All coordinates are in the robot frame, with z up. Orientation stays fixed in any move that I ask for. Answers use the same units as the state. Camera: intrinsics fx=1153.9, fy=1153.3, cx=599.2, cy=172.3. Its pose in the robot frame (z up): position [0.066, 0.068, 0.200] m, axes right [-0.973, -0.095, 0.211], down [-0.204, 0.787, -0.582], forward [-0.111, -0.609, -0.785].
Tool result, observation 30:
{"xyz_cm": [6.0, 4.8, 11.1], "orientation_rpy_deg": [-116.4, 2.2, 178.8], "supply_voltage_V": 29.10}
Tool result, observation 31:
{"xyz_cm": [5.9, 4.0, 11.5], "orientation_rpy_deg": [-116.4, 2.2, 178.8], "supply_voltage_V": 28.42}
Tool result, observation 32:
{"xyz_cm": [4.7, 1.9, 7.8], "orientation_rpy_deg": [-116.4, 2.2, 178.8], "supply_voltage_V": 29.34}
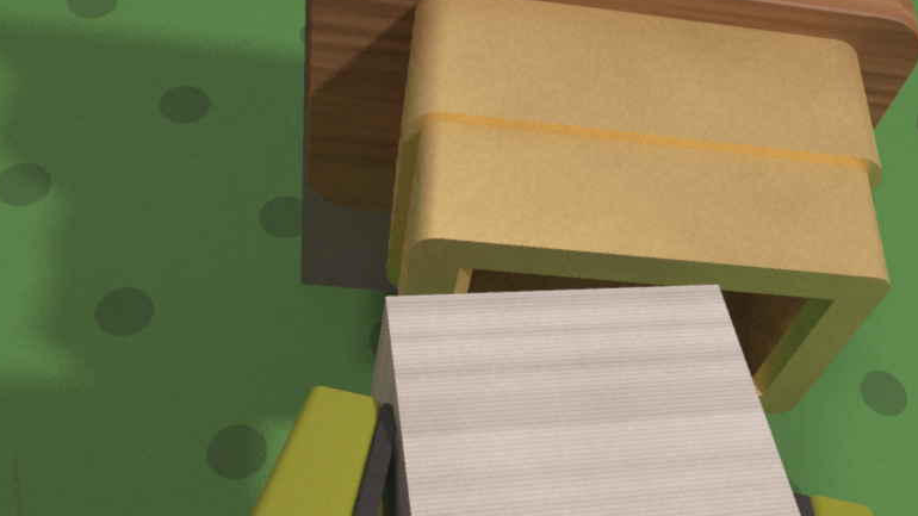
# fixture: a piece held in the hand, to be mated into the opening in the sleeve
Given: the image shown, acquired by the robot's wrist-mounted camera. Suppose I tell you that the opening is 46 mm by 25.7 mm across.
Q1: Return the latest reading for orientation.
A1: [-116.4, 2.2, 178.8]
